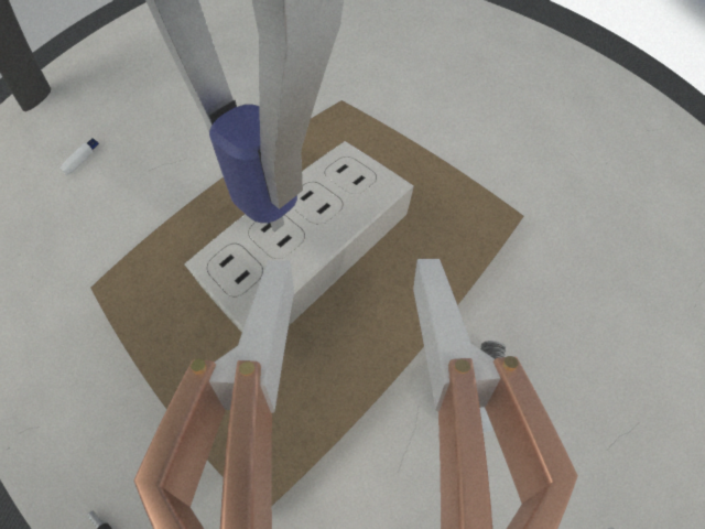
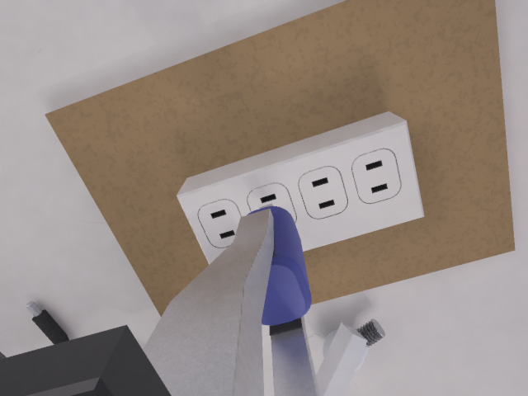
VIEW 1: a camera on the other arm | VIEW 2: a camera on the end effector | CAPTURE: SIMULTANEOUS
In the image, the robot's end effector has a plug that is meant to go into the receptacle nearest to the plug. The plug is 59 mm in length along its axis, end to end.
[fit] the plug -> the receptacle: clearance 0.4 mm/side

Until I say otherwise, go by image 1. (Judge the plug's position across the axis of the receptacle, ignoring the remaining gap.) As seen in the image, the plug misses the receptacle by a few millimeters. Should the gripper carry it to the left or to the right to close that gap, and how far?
To the right, 1.1 mm
